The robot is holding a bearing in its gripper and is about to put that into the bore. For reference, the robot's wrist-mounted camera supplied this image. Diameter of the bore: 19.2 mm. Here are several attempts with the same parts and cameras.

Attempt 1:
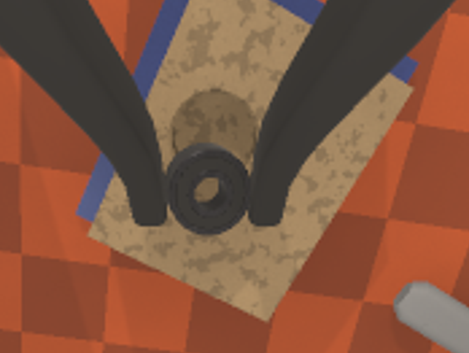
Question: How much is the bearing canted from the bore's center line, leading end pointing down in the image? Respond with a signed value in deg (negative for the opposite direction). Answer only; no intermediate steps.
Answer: 1
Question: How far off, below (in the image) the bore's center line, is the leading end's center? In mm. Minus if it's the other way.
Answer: 9.2
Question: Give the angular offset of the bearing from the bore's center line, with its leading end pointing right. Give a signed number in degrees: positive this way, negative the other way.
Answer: -12
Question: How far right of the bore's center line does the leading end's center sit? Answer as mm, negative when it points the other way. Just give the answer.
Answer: -2.4

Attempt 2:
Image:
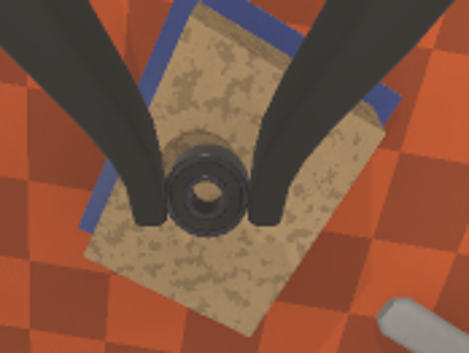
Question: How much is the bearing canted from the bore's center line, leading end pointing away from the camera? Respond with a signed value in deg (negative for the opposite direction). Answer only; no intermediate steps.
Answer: 0
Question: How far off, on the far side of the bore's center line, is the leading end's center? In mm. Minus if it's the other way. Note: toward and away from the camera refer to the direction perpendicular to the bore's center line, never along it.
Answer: -2.1
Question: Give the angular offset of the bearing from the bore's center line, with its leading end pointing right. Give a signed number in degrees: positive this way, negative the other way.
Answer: 0
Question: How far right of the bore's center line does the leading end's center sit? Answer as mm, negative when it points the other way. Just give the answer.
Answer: 2.8

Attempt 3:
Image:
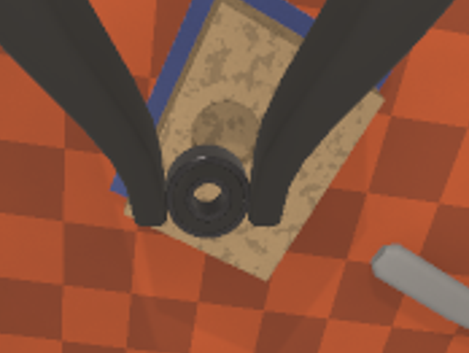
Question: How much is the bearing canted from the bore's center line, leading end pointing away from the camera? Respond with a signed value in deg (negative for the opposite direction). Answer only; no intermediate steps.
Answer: 0
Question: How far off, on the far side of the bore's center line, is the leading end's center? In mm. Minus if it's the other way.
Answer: -4.5
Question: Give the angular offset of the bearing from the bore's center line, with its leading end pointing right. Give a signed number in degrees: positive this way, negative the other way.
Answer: -3
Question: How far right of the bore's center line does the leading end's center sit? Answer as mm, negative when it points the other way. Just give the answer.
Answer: -5.3

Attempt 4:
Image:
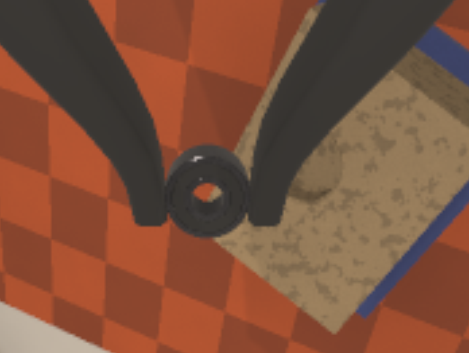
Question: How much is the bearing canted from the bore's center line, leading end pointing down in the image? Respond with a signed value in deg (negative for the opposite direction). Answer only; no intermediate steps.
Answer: -1
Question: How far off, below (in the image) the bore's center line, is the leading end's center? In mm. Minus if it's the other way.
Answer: -1.0
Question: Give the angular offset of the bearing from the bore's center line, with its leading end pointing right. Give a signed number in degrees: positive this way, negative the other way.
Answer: -28
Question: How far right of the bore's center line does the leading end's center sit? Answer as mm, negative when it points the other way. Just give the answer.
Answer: -12.6
